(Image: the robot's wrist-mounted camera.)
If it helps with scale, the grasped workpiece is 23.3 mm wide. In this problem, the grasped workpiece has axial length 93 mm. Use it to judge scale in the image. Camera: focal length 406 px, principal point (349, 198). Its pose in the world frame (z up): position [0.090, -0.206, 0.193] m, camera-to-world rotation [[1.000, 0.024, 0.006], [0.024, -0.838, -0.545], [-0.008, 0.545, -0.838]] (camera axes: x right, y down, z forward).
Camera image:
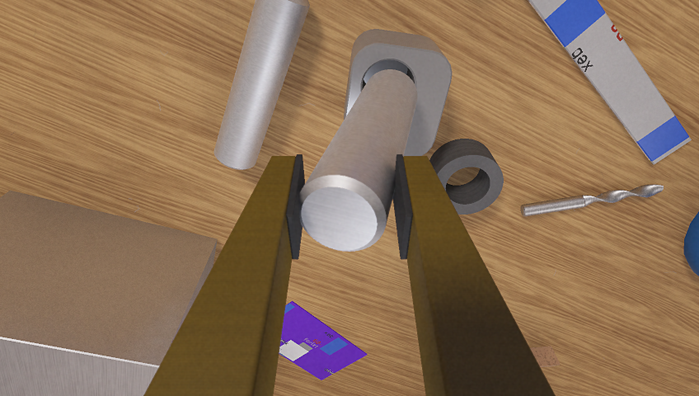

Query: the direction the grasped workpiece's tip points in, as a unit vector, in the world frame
[0.21, 0.01, -0.98]
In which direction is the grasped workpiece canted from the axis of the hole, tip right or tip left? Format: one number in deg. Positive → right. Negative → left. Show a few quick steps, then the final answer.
Tip at (390, 95)
50 mm back along its center line: (369, 145)
If it were straight, that would be at (402, 145)
The difference has a component of 31.6 px left
At about 3.03 px/mm, that's 31.6 / 3.03 = 10.4 mm
Its back end leans asin(10.4 / 50) = 12° that way, so its tip points right
So: 12
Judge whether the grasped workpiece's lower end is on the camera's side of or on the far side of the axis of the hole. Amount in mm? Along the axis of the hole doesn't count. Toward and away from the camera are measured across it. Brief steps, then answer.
Tip at (390, 95), hole at (388, 87)
Gap along the axis ≈ 10.4 mm
Pushed straight in, it lands at (389, 87)
Its miss has a component of 0.4 px away from the camera
Scale that way ≈ 2.15 px/mm
Offset = 0.4 / 2.15 = 0.2 mm
So: 0.2 mm to the far side
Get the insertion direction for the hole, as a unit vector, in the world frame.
[0.00, 0.00, -1.00]
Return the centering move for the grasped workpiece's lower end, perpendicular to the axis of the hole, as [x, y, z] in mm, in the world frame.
[-0.2, 0.1, 0.0]
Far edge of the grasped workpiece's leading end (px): (395, 115)
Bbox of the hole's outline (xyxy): [362, 60, 414, 112]
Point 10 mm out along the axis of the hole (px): (390, 94)
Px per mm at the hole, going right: 2.2
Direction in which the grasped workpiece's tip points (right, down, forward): [0.22, -0.54, 0.81]
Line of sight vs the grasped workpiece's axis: 20°
